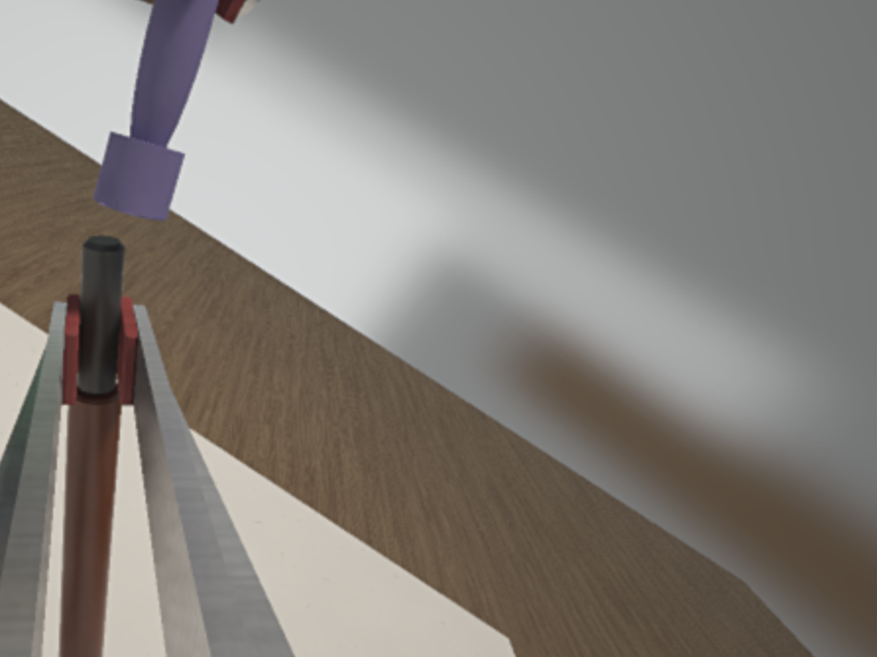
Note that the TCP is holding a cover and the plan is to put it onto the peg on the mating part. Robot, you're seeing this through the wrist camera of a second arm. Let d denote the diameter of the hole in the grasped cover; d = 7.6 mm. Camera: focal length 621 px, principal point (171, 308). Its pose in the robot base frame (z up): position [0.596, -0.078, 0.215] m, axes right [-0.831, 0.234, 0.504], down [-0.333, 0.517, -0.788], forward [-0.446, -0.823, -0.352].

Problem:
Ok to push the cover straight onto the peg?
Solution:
Not yet. Tilt the cover's rear end 11.1° to the left and 6.8° toward the viewer, pivoting on its leading end. Move the cover 4 mm to the left. Then guide it straight on.
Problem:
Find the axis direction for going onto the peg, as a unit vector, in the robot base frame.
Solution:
[-0.40, 0.13, -0.91]
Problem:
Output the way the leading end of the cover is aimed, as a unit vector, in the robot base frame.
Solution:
[-0.19, 0.21, -0.96]
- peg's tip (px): (104, 240)
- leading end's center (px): (129, 209)
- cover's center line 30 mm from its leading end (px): (182, 14)
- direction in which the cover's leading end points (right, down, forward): [-0.28, 0.93, 0.25]
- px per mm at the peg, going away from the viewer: 1.8
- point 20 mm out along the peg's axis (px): (111, 113)
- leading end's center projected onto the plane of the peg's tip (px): (127, 242)
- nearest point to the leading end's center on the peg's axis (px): (106, 207)
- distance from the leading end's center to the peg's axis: 4 mm
